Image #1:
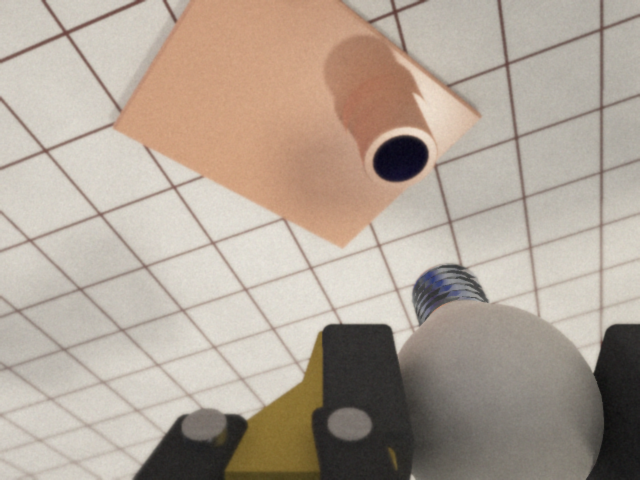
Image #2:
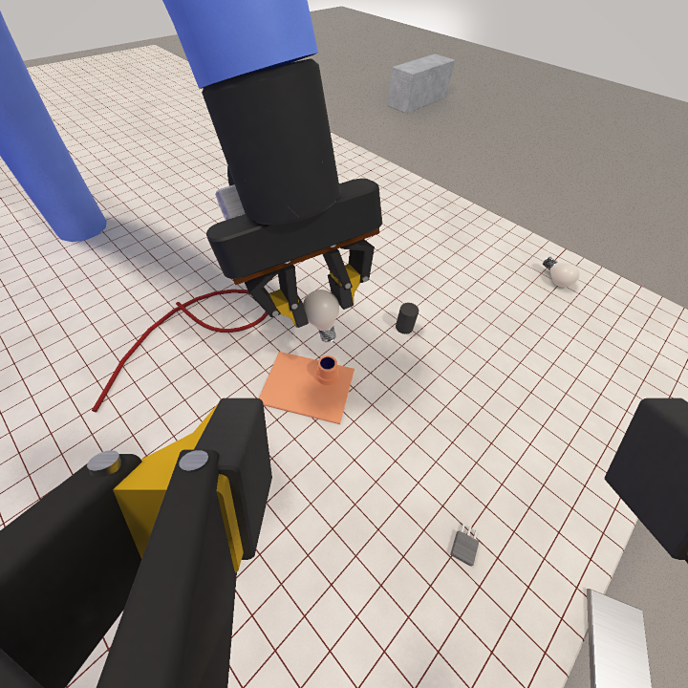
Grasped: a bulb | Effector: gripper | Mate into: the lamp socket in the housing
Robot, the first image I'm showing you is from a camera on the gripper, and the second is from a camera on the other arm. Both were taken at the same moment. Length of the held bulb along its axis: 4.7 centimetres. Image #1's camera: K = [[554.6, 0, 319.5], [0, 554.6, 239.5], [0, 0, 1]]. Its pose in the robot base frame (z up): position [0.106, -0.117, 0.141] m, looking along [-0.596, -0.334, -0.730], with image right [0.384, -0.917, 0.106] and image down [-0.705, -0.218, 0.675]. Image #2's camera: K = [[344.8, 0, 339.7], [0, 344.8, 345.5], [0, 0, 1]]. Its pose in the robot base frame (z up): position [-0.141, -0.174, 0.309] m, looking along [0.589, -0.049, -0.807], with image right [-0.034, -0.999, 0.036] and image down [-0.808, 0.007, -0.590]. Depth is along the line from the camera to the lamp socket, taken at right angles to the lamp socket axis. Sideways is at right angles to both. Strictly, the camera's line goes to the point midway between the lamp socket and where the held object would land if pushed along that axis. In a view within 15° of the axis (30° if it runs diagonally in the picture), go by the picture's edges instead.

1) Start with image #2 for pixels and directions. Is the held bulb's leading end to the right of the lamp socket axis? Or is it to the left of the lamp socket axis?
Right

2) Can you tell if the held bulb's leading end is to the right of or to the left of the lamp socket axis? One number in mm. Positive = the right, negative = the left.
0.7

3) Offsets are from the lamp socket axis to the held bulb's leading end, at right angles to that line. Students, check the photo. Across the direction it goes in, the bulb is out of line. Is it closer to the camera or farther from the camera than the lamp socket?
Closer

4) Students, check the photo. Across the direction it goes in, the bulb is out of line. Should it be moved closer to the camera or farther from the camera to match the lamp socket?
Farther
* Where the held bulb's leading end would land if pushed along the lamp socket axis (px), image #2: x=328, y=364
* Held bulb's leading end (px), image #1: x=445, y=291
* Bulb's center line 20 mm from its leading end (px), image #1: x=469, y=355
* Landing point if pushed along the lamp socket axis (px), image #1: x=399, y=165
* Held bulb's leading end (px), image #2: x=328, y=337
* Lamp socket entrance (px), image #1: x=400, y=159
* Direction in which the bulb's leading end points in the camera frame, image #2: [0.17, 0.74, 0.65]
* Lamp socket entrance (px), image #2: x=327, y=363

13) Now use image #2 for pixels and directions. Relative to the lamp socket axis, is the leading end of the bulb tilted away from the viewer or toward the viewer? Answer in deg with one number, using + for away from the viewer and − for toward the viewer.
-13
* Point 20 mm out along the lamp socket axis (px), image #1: x=419, y=209

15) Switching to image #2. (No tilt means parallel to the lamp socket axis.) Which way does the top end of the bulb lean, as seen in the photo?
Left

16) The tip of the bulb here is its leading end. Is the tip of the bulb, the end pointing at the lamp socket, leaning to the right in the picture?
Yes
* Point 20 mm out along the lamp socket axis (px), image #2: x=327, y=351
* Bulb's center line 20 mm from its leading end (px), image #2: x=323, y=319
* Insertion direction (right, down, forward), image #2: [-0.04, 0.59, 0.81]
